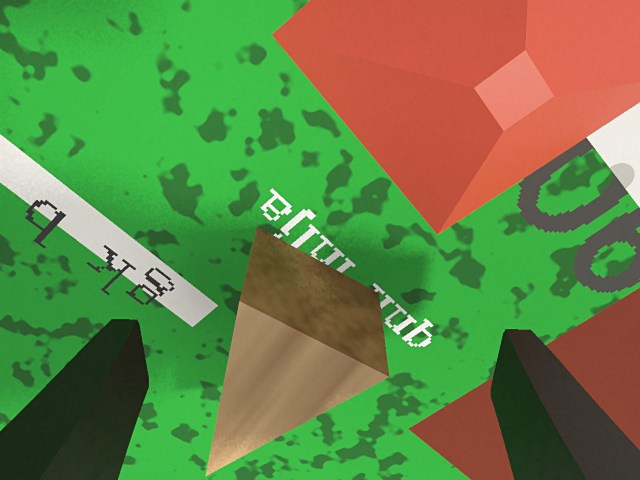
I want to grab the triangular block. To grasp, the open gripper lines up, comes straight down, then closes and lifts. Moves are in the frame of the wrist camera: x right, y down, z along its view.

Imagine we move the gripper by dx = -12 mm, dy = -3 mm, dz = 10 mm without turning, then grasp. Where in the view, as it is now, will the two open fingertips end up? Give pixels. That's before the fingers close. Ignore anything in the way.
(101, 329) and (425, 337)

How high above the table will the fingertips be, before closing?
20 mm

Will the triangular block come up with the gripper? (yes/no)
yes
